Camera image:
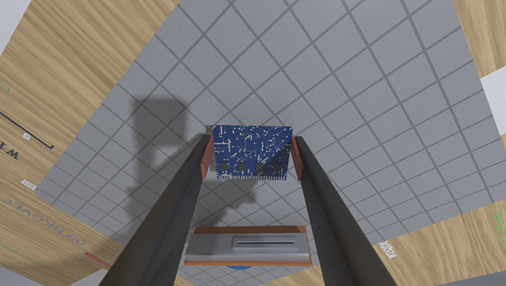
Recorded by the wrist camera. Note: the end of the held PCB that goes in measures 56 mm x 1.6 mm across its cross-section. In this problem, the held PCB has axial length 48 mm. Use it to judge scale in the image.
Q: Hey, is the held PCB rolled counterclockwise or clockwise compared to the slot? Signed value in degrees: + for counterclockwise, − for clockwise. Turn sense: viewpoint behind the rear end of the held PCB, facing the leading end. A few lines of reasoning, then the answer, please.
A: Across its leading end, its midline runs from (218, 178) to (285, 179)
Matched to the slot, that would run from (218, 177) to (285, 181)
So it's rolled about 3° counterclockwise
Final answer: +3
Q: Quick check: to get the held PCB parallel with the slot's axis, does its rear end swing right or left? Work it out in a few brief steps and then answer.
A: Leading end at (251, 179)
30 mm back along its center line: (252, 148)
If it were straight, that would be at (247, 148)
The difference has a component of 5.2 px right
At about 1.35 px/mm, that's 5.2 / 1.35 = 3.9 mm
Its rear end leans asin(3.9 / 30) = 7° that way, so its leading end points left
Final answer: left
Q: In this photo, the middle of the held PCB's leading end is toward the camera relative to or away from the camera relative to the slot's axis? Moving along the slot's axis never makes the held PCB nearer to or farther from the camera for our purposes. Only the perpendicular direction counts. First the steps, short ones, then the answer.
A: Leading end at (251, 179), slot at (265, 242)
Gap along the axis ≈ 81.8 mm
Pushed straight in, it lands at (260, 240)
Its miss has a component of 3.1 px away from the camera
Scale that way ≈ 0.92 px/mm
Offset = 3.1 / 0.92 = 3.4 mm
Final answer: away
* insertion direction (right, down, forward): [0.12, 0.85, 0.51]
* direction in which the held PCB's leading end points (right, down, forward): [-0.01, 0.86, 0.51]
